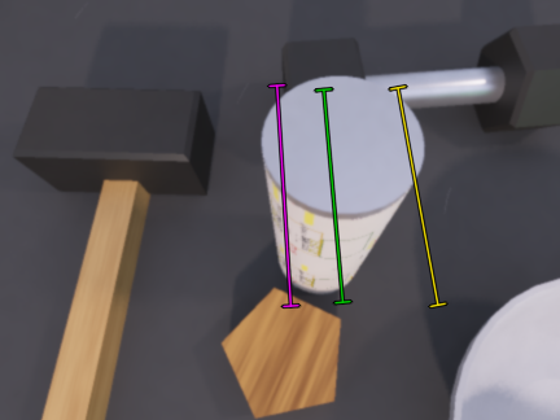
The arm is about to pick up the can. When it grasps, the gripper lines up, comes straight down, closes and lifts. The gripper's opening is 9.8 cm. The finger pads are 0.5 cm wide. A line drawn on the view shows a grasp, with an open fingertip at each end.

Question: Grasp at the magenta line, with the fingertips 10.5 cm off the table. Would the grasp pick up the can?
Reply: No
